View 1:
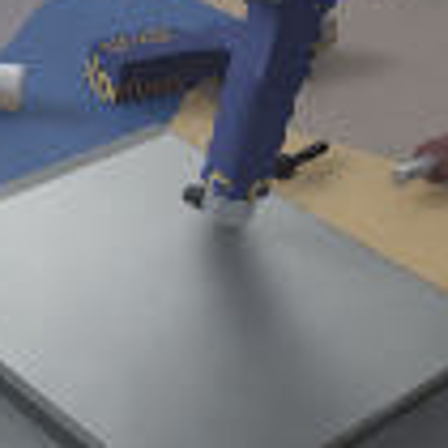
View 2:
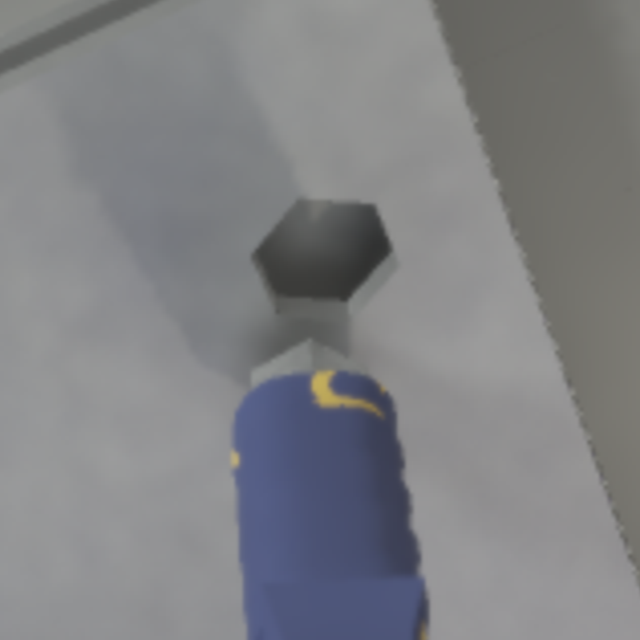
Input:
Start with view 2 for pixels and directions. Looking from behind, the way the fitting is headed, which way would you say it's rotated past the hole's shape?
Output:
Clockwise.
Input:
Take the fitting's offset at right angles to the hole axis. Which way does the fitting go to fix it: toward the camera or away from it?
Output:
Toward the camera, 9.1 mm.
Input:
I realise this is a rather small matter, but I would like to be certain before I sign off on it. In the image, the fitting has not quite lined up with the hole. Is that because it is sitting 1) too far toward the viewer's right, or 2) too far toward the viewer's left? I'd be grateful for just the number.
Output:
2
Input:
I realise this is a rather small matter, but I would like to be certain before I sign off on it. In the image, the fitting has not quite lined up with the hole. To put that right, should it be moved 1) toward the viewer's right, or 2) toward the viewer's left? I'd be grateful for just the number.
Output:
1
